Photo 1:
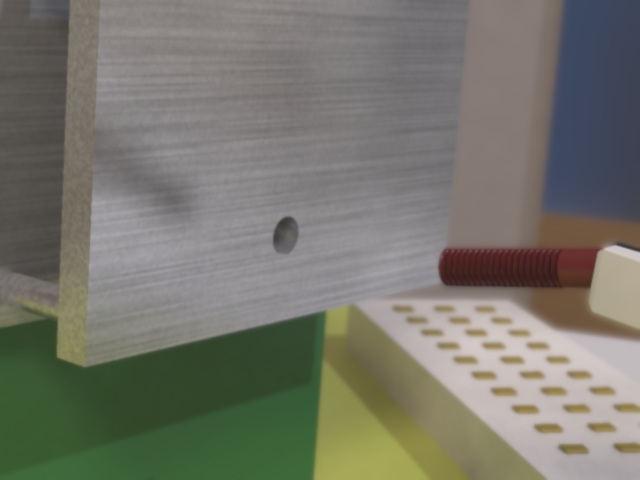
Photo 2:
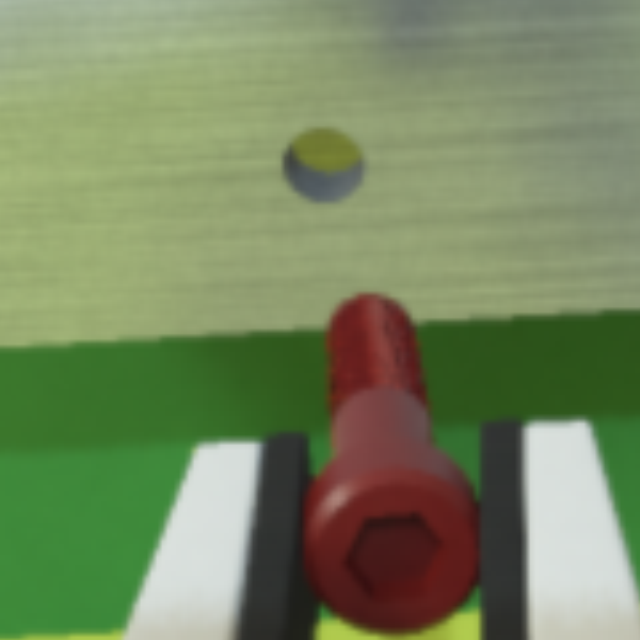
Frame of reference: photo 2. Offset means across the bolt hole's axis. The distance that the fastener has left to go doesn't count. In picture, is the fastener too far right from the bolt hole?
Yes
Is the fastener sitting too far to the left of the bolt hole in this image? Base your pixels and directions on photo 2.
No
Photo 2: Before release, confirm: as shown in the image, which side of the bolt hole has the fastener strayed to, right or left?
Right
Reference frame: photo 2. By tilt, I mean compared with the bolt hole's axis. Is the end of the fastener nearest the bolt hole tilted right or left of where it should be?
left
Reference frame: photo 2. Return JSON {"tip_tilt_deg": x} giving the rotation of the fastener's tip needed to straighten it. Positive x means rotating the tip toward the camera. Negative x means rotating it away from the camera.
{"tip_tilt_deg": 11}
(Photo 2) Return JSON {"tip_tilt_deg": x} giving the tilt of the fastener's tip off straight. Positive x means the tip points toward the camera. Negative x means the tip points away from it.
{"tip_tilt_deg": -11}
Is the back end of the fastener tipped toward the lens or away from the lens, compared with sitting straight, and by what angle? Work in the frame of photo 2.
Toward the lens, 11°
